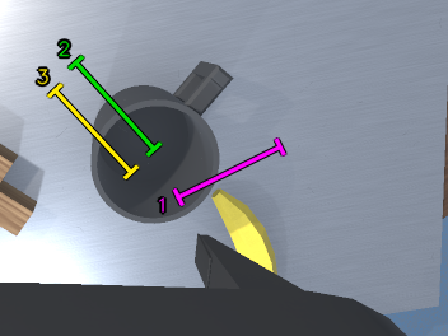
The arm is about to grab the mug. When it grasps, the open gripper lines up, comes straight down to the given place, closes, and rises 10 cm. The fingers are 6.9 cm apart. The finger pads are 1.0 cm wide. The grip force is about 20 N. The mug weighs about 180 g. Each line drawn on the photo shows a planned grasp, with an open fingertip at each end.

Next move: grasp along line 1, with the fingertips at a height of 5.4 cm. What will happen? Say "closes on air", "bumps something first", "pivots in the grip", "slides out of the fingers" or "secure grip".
bumps something first
